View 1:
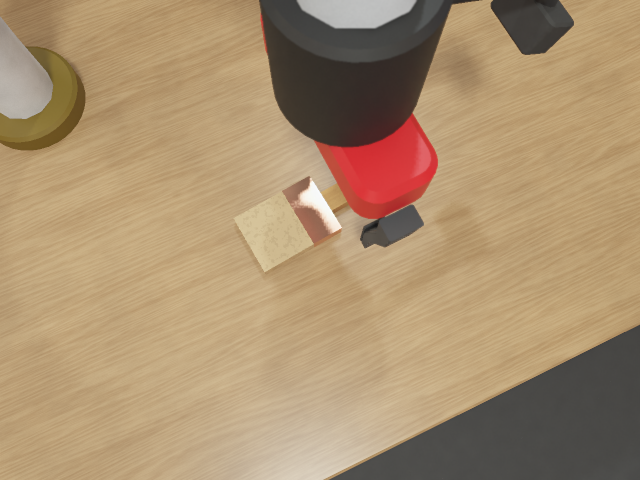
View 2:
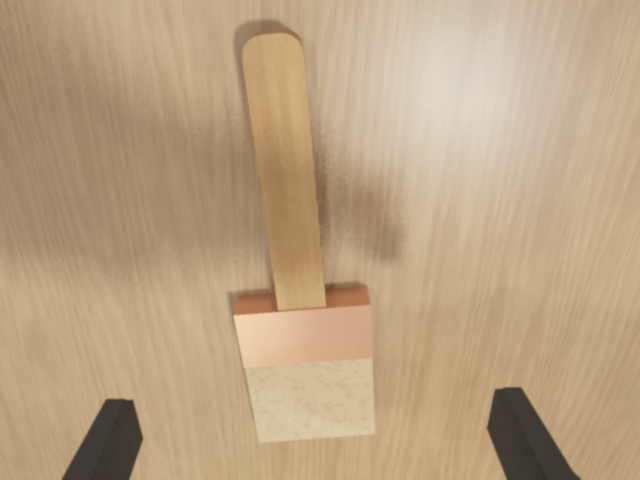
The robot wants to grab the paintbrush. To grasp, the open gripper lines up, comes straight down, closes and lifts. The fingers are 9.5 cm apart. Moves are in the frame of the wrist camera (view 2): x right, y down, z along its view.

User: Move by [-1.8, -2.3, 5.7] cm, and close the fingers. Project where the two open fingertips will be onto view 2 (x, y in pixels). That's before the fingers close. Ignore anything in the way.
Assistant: [144, 305] and [392, 298]

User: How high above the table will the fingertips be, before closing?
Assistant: 0.8 cm

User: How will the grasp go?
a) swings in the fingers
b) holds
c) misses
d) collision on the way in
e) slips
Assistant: b

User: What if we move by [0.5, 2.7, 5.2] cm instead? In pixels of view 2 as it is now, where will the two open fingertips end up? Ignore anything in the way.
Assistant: [201, 441] and [455, 434]
